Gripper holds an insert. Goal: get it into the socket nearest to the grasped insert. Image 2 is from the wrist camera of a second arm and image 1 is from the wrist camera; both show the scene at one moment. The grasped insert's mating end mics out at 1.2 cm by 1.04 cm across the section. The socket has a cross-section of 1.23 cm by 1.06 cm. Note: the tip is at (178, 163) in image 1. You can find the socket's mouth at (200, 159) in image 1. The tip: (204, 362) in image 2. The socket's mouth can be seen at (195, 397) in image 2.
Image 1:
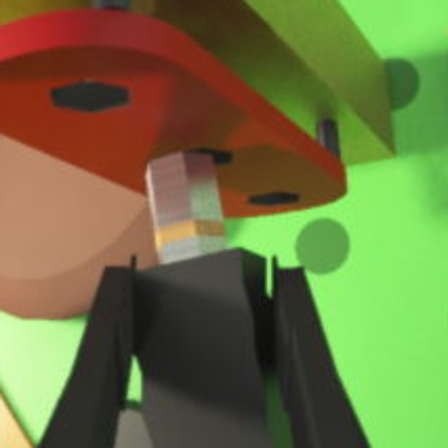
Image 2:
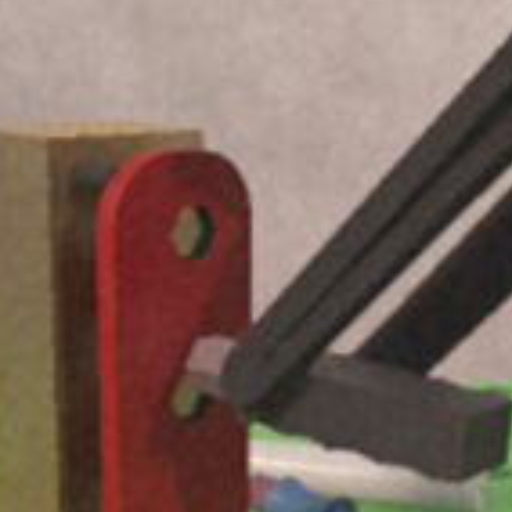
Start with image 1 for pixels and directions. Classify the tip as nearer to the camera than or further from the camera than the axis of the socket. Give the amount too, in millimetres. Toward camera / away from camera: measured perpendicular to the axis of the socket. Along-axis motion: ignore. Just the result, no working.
7.2 mm nearer
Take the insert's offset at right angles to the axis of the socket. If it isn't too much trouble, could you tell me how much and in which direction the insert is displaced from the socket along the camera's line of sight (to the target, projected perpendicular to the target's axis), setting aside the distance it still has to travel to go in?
7.2 mm toward the camera
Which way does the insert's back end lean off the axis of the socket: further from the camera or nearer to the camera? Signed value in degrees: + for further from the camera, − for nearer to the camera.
-1
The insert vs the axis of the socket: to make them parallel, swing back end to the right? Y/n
No
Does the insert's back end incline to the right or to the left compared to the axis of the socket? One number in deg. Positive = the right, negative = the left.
7
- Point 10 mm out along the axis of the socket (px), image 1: (203, 214)
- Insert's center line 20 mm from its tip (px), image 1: (197, 281)
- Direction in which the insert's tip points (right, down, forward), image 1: [-0.16, -0.92, 0.36]
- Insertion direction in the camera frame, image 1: [-0.04, -0.94, 0.35]
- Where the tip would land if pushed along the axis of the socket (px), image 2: (194, 359)
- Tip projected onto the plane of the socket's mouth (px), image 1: (177, 147)
